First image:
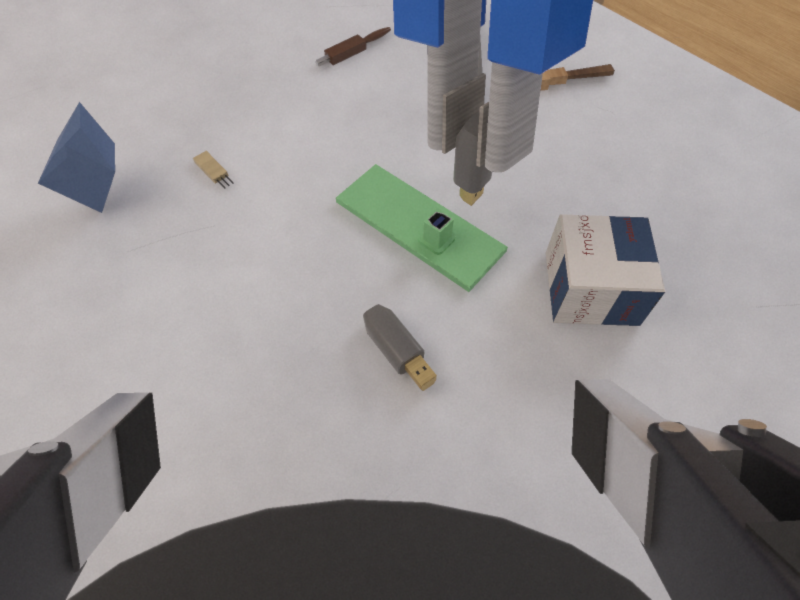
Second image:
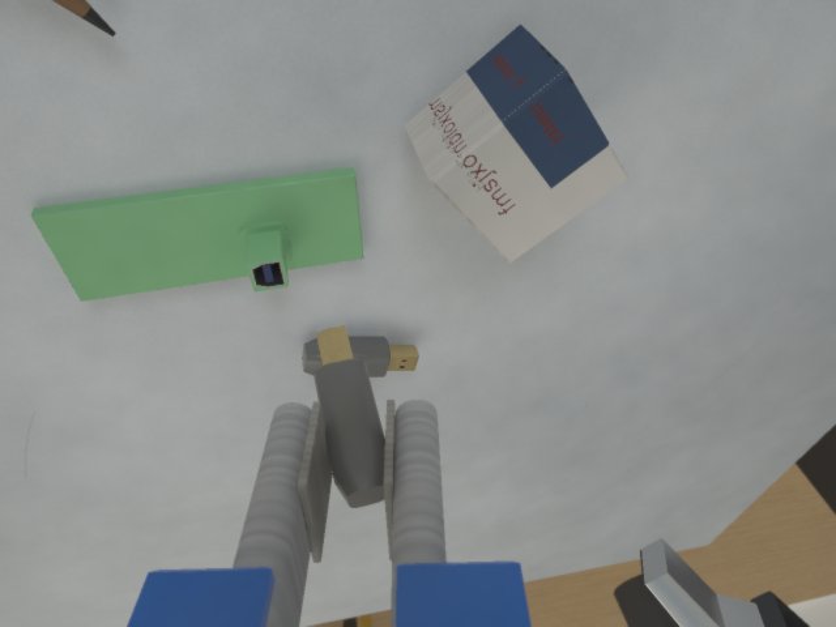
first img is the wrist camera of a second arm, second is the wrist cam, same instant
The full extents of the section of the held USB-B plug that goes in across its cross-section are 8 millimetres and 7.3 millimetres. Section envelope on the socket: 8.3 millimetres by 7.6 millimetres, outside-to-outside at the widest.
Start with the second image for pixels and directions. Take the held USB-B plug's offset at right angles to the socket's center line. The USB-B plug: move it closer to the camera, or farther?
Farther
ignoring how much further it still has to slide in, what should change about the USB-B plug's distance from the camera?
make it farther
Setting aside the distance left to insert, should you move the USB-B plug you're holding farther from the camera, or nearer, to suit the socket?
Farther
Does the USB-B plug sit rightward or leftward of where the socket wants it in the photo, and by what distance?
Rightward, 14.5 mm
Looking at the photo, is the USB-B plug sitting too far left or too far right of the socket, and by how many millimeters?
Too far right, 14.5 mm
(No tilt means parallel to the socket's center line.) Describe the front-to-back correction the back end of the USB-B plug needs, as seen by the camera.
Leaning toward the camera
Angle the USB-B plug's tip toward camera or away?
away
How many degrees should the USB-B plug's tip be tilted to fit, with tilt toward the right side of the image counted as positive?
2.9°
